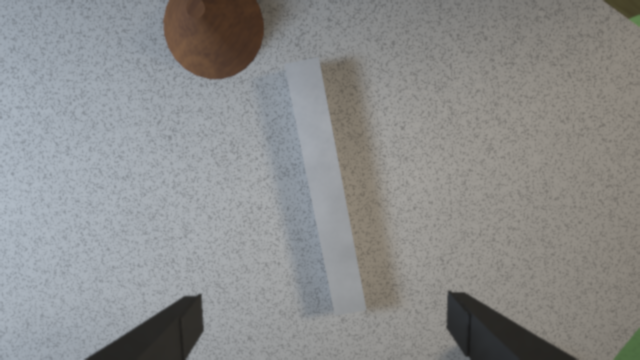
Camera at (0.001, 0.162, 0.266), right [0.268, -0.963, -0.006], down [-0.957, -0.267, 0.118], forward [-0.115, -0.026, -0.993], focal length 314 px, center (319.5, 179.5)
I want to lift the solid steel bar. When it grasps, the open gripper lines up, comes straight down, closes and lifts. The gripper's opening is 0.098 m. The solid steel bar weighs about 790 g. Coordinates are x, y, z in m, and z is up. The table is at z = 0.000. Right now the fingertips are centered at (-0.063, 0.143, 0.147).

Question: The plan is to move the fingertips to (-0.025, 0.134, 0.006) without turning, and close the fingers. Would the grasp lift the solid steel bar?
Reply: Yes
